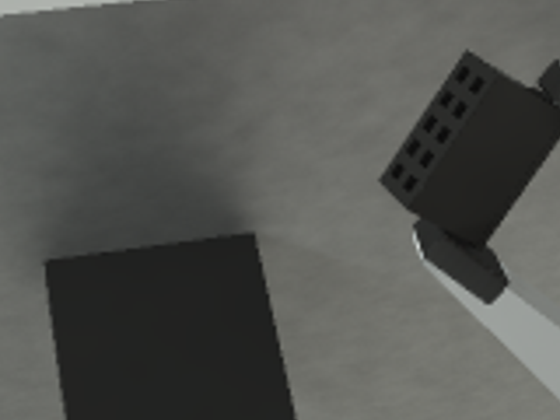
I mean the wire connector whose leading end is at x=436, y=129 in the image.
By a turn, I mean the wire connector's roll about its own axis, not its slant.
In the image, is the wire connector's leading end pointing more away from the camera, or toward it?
Toward

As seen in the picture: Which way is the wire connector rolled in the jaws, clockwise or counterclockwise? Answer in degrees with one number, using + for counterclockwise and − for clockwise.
+5
